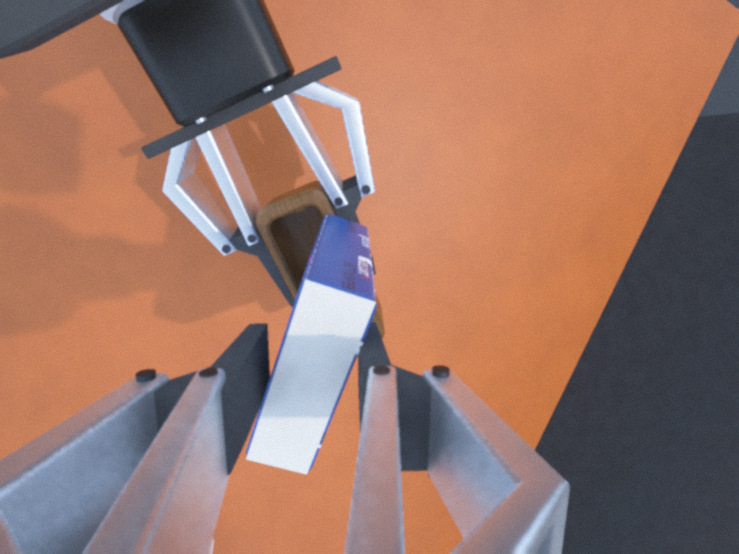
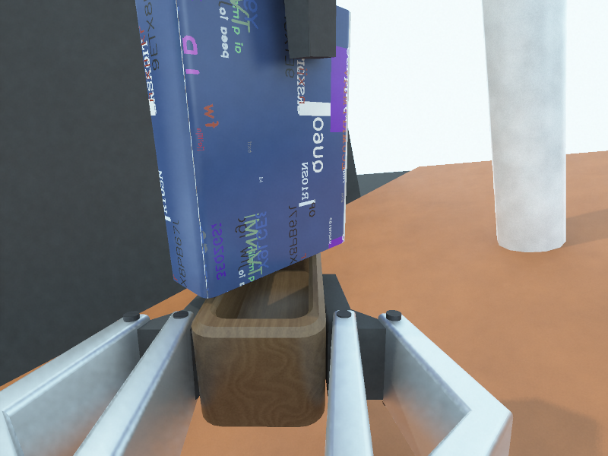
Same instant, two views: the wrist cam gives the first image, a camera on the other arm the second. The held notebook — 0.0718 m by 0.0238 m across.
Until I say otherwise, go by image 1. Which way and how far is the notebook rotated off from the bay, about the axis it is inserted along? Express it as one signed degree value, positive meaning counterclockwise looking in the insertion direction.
-42°
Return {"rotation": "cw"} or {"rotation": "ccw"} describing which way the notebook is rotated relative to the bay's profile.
{"rotation": "cw"}
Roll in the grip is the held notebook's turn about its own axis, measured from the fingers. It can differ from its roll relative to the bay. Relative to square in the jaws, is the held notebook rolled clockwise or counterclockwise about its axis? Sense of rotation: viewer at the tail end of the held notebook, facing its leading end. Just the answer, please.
clockwise
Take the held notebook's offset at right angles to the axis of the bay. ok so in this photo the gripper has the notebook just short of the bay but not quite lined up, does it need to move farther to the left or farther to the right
farther to the left
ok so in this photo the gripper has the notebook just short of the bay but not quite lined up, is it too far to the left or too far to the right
too far to the right
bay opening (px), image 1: (321, 278)
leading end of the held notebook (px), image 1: (326, 282)
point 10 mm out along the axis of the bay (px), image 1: (320, 285)
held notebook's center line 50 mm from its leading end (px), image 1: (317, 326)
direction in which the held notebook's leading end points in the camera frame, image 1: [-0.03, -0.35, 0.94]
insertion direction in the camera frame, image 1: [-0.03, -0.36, 0.93]
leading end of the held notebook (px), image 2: (269, 257)
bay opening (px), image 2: (273, 263)
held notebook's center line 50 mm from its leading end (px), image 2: (263, 127)
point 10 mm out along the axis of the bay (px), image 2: (272, 240)
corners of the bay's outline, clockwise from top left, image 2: (253, 234), (309, 234), (308, 316), (210, 316)
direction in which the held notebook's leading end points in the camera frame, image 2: [0.01, 0.95, 0.30]
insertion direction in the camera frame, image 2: [0.01, 0.96, 0.29]
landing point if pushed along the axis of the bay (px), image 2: (269, 261)
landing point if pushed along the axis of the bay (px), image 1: (326, 281)
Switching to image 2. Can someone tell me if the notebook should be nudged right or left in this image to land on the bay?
It should be nudged right.
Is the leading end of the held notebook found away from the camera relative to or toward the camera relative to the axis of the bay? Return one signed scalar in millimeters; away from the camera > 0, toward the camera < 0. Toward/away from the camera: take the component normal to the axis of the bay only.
+3
